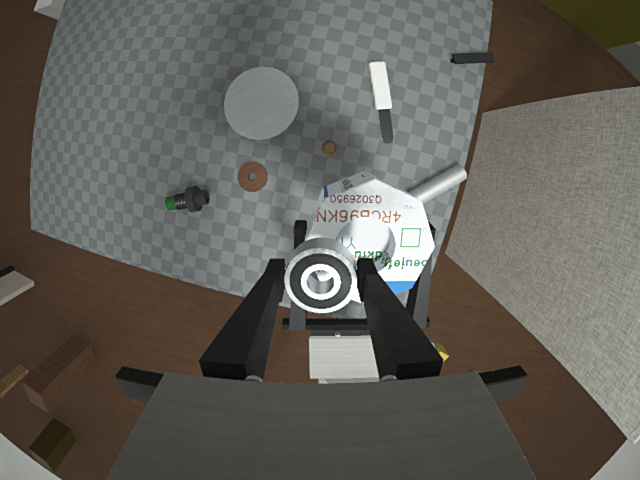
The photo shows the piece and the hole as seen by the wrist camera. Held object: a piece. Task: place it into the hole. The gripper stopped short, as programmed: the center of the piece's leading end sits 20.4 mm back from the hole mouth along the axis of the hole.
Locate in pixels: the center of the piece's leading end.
(321, 269)
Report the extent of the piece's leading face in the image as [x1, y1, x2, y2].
[288, 237, 355, 298]
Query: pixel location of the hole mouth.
(365, 247)
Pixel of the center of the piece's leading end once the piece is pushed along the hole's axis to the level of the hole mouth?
(321, 255)
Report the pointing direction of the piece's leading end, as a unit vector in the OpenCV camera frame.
[0.05, -0.33, 0.94]
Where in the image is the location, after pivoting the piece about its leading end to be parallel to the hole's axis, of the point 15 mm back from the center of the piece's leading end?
(321, 281)
